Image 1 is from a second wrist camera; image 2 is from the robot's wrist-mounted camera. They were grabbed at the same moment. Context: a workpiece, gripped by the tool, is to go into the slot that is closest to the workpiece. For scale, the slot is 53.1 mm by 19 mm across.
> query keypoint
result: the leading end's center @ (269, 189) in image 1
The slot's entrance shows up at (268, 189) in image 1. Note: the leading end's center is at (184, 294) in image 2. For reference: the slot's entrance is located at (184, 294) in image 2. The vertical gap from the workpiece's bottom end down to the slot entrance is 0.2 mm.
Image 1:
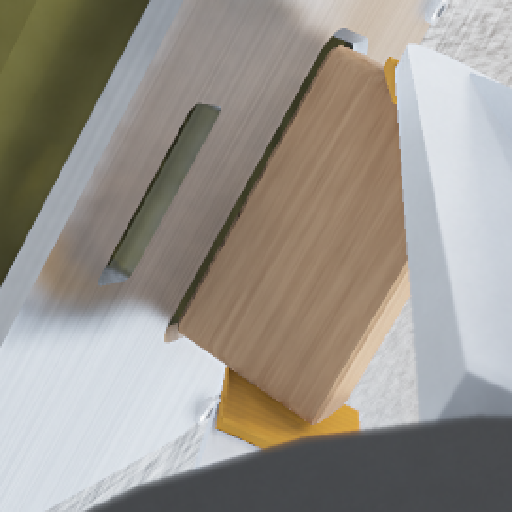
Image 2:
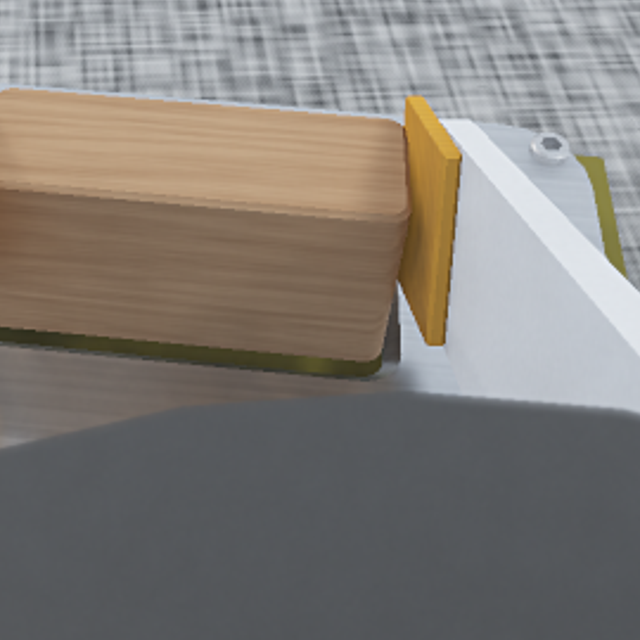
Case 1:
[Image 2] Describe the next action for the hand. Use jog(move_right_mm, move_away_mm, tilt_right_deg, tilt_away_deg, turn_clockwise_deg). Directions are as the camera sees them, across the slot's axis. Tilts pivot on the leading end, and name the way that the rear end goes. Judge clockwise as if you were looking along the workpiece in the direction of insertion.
jog(0.0, 0.1, 0, 0, 0)
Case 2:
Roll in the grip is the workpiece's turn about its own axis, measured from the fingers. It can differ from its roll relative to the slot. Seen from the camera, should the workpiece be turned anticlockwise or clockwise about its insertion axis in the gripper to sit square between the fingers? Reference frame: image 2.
Anticlockwise
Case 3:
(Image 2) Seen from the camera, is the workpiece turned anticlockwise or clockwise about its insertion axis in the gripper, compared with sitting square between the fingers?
Clockwise
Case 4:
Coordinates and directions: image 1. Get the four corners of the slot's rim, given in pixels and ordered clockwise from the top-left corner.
(332, 37), (365, 50), (213, 319), (166, 335)
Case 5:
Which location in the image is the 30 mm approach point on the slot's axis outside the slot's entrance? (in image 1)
(425, 290)
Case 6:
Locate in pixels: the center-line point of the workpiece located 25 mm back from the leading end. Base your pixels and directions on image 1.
(399, 273)
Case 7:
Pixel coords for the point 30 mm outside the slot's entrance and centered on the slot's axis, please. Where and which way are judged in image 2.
(194, 131)
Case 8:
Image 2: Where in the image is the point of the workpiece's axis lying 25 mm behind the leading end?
(192, 160)
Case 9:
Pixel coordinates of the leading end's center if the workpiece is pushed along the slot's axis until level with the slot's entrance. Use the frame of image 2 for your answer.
(184, 295)
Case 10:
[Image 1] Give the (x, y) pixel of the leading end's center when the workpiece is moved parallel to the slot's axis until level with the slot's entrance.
(268, 189)
